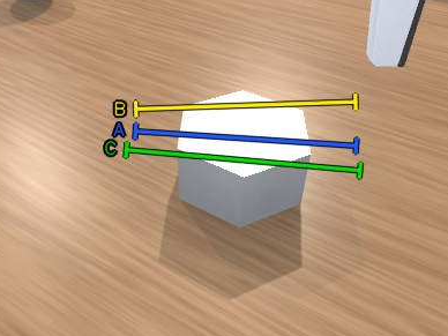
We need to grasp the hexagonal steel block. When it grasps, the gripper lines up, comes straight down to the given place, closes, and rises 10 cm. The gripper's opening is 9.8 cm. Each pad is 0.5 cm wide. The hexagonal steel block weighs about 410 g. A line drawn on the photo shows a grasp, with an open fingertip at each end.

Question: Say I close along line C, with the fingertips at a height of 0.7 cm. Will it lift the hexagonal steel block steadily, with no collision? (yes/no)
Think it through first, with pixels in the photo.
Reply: Open fingertips: [126, 149] and [360, 170]
Way in: clear.
The fingers overlap it by 1.8 cm from their tips.
Width at the pads: 4.8 cm
Once gripped, the pads press on it about 5° from head-on.
Weight: about 410 g
Center of mass: [241, 154], 0.3 cm horizontally from the middle of where it's gripped
The pads can hold that.
Answer: yes
